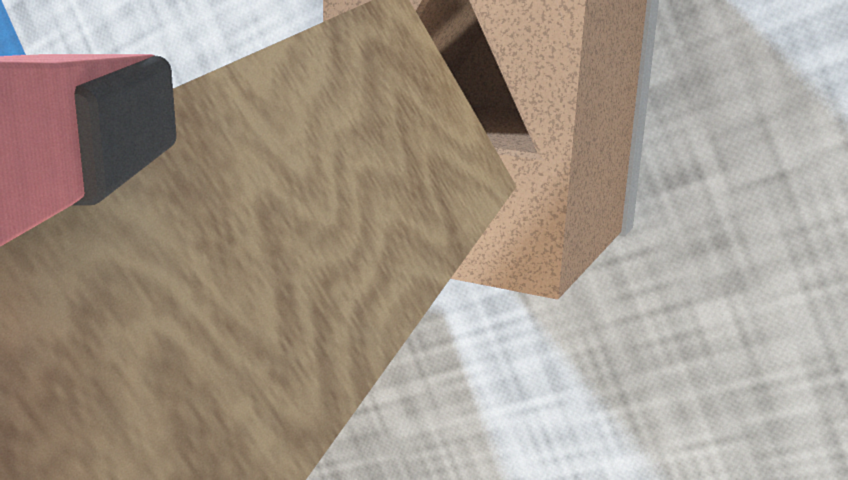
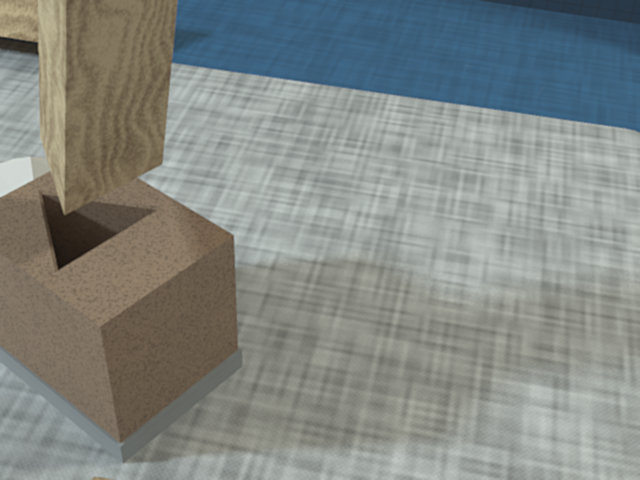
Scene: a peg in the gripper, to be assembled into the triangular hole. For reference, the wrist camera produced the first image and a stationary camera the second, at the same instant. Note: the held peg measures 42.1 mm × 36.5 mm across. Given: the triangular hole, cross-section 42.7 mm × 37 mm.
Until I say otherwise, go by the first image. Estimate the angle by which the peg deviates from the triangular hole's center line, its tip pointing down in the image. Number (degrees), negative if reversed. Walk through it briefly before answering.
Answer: Tip at (410, 116)
50 mm back along its center line: (296, 207)
If it were straight, that would be at (264, 167)
The difference has a component of 48.3 px down in the image
At about 6.88 px/mm, that's 48.3 / 6.88 = 7.0 mm
Its rear end leans asin(7.0 / 50) = 8° that way, so its tip points up in the image
Answer: -8
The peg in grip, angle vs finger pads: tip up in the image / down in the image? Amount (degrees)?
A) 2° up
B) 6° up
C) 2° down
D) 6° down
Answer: B
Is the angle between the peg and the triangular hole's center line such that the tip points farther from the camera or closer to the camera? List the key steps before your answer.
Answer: If it were straight, the peg would be seen about 27° from end-on
It's seen about 25° from end-on
Its rear end leans 27 - 25 = 2° closer to the camera, so its tip points farther from the camera
Answer: farther
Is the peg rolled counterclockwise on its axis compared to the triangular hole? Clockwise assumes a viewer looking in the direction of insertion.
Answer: yes
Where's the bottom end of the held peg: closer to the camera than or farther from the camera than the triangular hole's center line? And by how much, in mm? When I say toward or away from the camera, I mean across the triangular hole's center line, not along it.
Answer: 0.6 mm closer
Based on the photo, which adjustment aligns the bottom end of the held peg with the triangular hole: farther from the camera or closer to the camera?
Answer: farther
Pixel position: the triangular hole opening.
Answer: (443, 83)
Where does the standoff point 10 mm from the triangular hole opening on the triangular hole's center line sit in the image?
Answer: (423, 89)
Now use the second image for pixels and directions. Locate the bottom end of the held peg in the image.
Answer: (89, 173)
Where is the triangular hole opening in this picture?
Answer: (85, 221)
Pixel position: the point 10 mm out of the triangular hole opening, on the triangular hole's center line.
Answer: (81, 198)
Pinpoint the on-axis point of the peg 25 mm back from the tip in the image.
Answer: (91, 109)
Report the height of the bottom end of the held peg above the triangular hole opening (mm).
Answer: 20.7
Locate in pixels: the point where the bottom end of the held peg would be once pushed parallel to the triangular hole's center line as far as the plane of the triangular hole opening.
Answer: (97, 222)
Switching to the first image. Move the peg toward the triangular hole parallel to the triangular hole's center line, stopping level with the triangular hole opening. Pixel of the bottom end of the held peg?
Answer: (452, 101)
